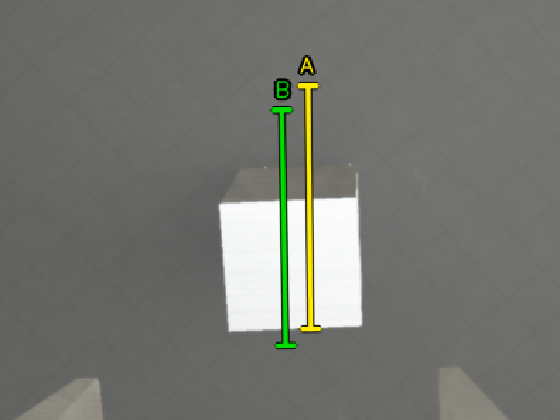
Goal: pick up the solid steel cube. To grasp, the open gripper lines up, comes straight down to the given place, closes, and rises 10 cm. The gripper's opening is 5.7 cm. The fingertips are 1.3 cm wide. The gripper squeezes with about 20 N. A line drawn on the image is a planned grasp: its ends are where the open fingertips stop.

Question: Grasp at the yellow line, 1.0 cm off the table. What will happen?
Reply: It's held firmly, and lifts cleanly.
